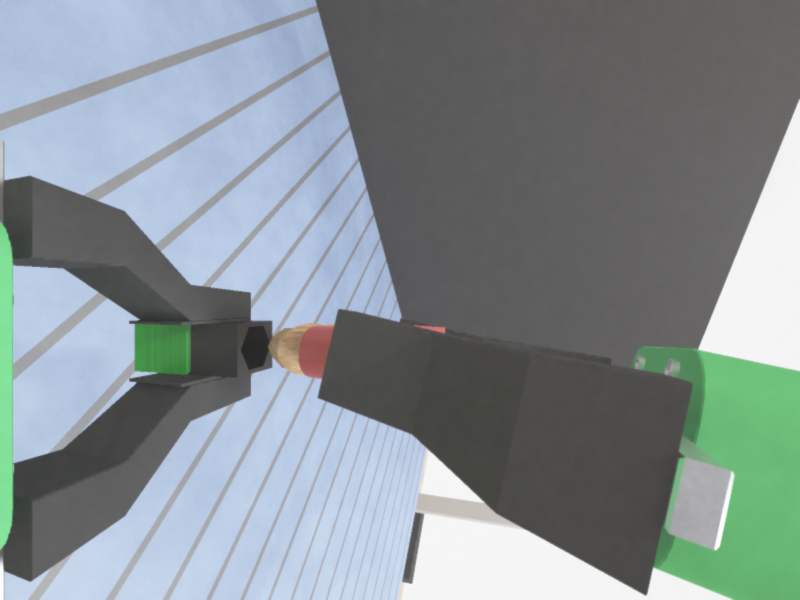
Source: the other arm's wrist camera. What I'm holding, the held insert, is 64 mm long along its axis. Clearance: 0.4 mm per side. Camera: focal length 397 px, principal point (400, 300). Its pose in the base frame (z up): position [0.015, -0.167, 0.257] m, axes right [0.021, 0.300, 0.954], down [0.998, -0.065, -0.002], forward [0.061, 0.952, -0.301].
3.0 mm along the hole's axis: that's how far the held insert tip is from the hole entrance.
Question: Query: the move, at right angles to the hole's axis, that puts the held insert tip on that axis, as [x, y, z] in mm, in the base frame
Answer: [-1.1, -8.4, 0.3]

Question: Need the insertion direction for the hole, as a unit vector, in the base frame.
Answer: [0.00, -0.04, -1.00]

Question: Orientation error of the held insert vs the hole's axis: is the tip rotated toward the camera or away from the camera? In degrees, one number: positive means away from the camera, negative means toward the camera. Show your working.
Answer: If it were straight, the held insert would be seen about 58° from end-on
It's seen about 43° from end-on
Its rear end leans 58 - 43 = 15° toward the camera, so its tip points away from the camera
=> 15

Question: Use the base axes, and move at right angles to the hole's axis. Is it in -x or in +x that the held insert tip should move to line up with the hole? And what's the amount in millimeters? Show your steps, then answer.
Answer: Move down in the image ≈ 0.6 mm, along [0.98, -0.20, 0.00]
Move away from the camera ≈ -8.5 mm, along [0.20, 0.98, -0.04]
x: 0.6 × 0.98 + -8.5 × 0.2 = -1.1 mm
=> 1.1 mm -x

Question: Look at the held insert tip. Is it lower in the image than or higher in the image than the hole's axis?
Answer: Higher

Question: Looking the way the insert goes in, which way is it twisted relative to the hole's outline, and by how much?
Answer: Clockwise, 5°

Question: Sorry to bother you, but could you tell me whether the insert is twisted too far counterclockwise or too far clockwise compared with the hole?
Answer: Clockwise

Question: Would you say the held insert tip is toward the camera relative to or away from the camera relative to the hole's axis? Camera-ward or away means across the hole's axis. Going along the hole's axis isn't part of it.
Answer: Away

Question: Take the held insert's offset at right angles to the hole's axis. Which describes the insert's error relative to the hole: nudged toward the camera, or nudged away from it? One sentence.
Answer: It's nudged away from the camera.

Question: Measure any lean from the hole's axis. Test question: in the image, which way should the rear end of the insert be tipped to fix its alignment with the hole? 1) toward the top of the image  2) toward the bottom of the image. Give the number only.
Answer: 1
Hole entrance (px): (256, 347)
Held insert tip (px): (277, 346)
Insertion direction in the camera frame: [-0.96, 0.00, 0.27]
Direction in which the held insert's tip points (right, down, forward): [-0.86, 0.00, 0.51]
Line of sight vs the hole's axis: 55 degrees
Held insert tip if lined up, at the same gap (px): (263, 347)
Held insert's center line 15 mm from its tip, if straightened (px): (312, 347)
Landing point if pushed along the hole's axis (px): (270, 346)
